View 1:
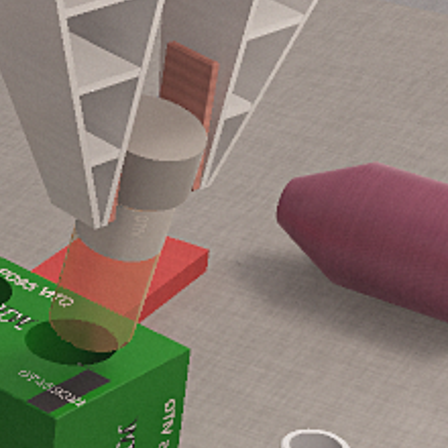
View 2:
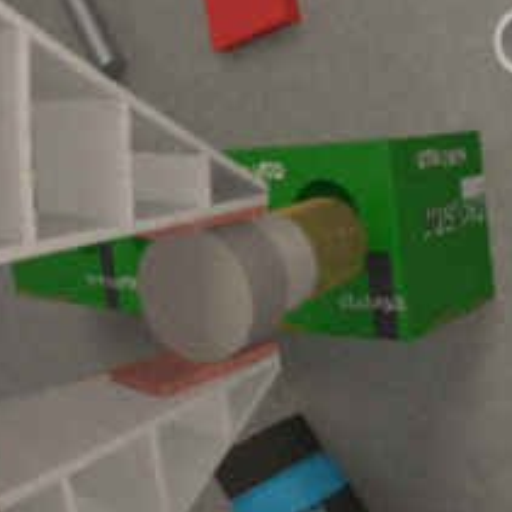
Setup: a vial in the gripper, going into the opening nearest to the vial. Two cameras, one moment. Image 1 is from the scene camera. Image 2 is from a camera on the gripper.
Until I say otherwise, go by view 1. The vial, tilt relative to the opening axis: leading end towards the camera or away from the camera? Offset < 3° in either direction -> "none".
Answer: away
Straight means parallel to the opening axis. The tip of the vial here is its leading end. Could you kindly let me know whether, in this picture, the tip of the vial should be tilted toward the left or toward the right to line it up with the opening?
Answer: The tip should be tilted toward the right.
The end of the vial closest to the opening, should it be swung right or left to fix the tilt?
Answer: It should be swung right.
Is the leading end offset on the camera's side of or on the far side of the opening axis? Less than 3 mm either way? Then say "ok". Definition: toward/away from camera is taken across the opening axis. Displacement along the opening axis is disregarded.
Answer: camera's side
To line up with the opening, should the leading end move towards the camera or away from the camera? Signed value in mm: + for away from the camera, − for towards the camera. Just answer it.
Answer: 5.5
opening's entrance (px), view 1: (71, 341)
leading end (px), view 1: (90, 326)
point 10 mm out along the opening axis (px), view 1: (75, 297)
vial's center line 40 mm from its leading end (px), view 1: (141, 160)
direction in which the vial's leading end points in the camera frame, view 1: [-0.16, 0.71, 0.68]
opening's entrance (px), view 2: (325, 224)
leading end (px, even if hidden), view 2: (329, 239)
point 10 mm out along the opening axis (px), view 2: (294, 231)
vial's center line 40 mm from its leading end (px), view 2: (219, 284)
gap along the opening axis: 6.9 mm
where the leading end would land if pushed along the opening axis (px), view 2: (350, 234)
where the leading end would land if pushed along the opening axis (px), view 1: (87, 356)
